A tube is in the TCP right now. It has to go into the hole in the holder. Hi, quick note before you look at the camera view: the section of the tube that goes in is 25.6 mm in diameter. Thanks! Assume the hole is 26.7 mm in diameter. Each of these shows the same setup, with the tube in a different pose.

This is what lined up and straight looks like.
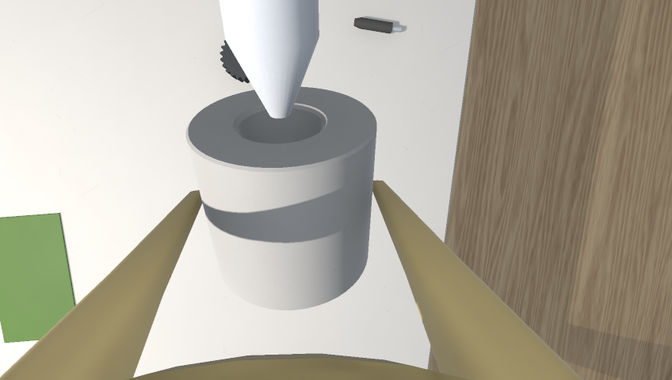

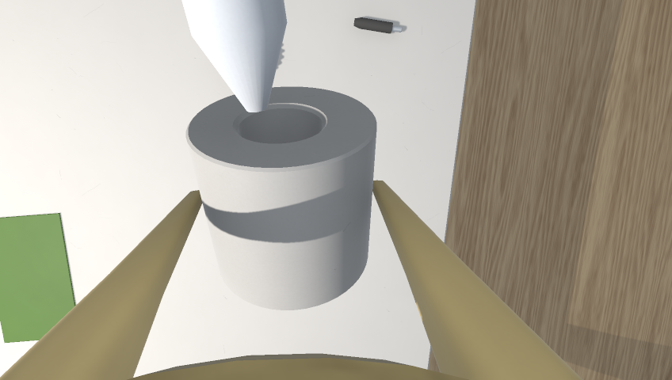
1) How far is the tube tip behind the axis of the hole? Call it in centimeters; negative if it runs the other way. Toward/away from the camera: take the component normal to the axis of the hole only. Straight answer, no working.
-0.06

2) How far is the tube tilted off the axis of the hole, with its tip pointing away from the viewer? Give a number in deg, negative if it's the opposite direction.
-3
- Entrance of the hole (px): [280, 121]
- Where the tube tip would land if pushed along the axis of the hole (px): [258, 123]
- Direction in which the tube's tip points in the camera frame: [0.09, 0.83, 0.55]

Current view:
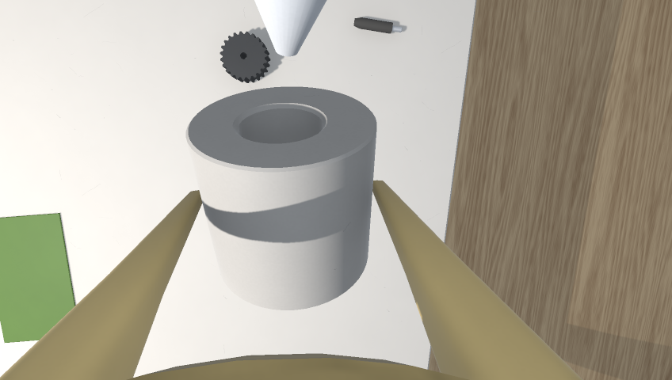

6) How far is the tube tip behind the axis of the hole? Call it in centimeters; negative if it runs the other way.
+0.12

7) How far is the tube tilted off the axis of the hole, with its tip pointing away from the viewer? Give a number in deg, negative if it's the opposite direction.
+12
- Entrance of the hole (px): [280, 121]
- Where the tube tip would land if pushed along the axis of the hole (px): [291, 118]
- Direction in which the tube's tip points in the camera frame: [-0.14, 0.68, 0.72]

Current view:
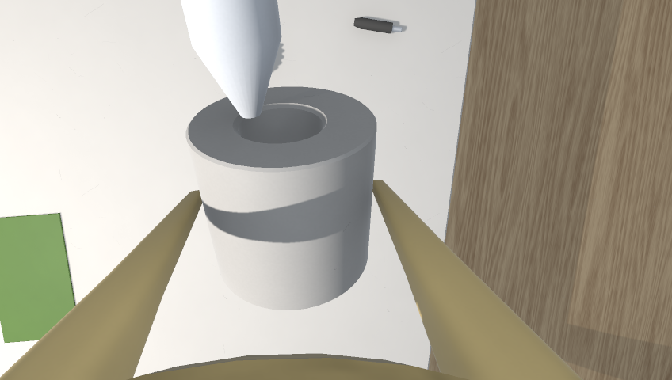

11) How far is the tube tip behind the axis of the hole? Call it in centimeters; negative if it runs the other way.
+0.64

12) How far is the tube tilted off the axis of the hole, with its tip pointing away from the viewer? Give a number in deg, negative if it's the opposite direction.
-2
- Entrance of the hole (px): [280, 121]
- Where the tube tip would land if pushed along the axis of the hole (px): [250, 115]
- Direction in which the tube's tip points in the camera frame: [0.04, 0.82, 0.56]

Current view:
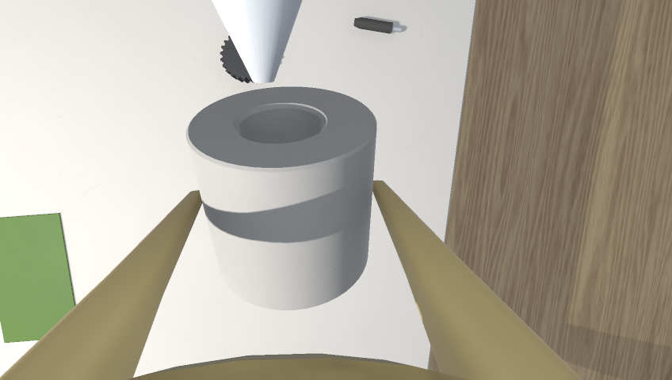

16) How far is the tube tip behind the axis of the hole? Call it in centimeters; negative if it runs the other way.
+0.37

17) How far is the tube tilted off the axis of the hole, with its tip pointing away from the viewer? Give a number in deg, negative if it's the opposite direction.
-10
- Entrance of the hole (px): [280, 121]
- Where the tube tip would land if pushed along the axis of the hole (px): [267, 117]
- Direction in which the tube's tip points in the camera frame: [-0.01, 0.90, 0.43]

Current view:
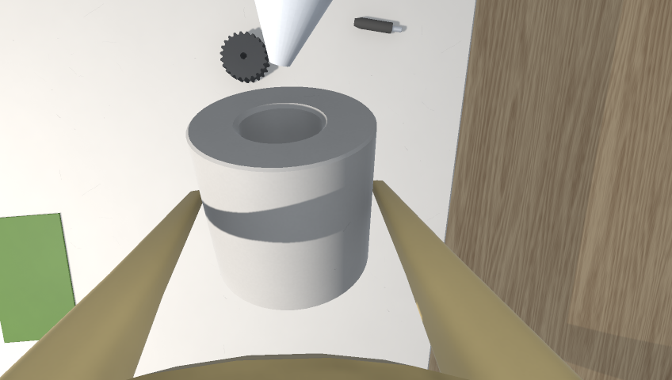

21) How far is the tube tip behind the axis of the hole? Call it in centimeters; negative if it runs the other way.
+0.62

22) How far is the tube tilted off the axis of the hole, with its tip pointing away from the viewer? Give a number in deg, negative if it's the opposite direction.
-6
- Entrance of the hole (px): [280, 121]
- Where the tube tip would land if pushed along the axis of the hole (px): [283, 112]
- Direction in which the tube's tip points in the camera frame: [-0.23, 0.86, 0.45]

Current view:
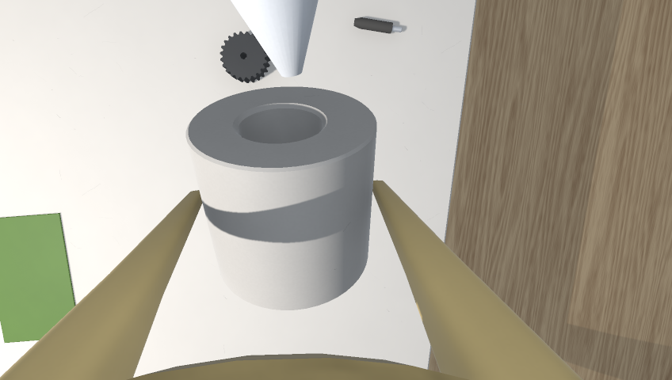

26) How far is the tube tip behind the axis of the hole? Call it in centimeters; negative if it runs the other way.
+0.40

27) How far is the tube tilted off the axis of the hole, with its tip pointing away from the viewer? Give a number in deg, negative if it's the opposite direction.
-3
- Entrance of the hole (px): [280, 121]
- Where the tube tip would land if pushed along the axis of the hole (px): [294, 115]
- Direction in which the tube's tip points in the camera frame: [0.13, 0.83, 0.54]

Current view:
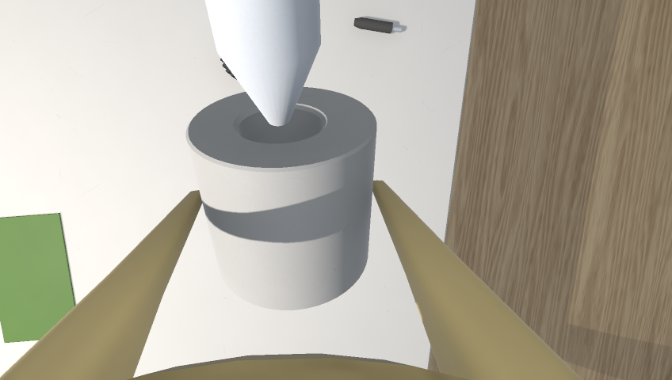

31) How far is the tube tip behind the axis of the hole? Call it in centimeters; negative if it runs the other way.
-0.83

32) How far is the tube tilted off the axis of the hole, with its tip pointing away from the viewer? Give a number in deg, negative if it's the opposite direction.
+11
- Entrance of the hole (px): [280, 121]
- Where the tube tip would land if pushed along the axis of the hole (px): [280, 133]
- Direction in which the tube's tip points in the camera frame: [0.00, 0.69, 0.72]
